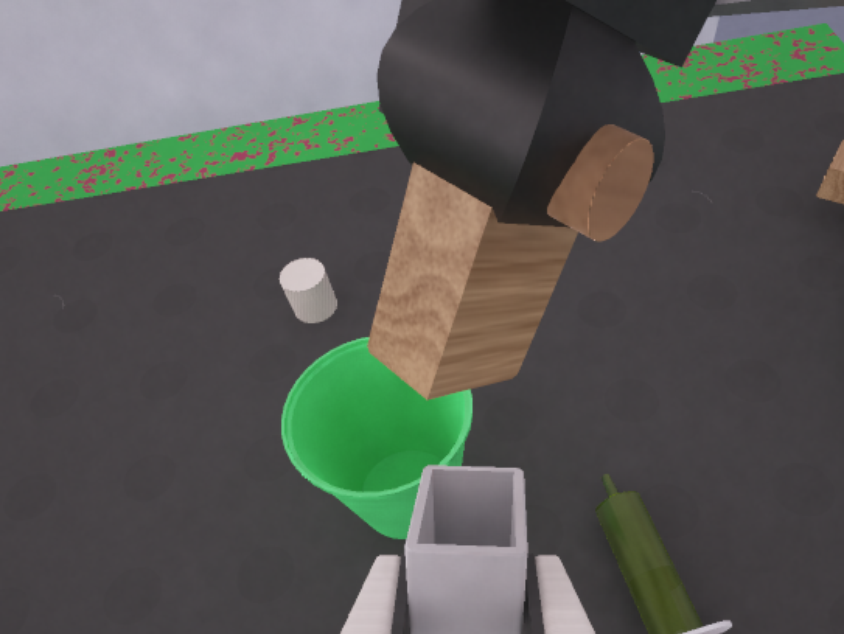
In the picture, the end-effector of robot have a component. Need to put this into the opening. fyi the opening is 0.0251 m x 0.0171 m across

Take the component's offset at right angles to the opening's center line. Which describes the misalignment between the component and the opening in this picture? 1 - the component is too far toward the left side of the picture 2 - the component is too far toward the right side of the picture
1
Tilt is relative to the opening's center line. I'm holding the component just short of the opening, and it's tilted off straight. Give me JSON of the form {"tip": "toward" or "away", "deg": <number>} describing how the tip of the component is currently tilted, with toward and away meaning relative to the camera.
{"tip": "away", "deg": 6}
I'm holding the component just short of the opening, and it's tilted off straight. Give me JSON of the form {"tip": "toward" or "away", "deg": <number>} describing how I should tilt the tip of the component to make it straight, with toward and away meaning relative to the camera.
{"tip": "toward", "deg": 6}
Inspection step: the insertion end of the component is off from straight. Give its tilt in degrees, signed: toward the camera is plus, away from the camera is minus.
-6°
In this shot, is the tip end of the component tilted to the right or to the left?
It's tilted to the left.
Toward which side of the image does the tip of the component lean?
Left
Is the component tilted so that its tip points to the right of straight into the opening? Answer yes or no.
no
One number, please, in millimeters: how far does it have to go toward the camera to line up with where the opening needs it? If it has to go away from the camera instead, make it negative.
+2.5 mm
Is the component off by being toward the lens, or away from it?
Away from the lens, 2.5 mm.
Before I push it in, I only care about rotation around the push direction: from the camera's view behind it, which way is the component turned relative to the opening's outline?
Clockwise
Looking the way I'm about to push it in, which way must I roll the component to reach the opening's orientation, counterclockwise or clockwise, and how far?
Counterclockwise, 39°.
